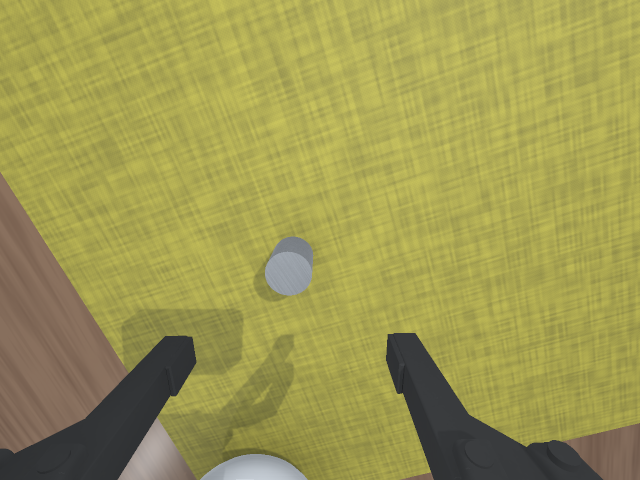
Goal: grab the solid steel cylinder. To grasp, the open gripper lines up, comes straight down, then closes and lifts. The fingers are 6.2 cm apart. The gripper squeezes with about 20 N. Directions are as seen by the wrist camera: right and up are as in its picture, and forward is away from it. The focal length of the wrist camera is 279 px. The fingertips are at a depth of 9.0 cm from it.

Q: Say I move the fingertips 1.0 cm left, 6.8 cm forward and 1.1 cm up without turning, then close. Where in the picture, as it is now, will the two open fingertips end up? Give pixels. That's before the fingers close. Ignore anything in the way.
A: (231, 283) and (340, 281)

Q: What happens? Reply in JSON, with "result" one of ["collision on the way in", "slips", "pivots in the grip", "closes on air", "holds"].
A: {"result": "closes on air"}
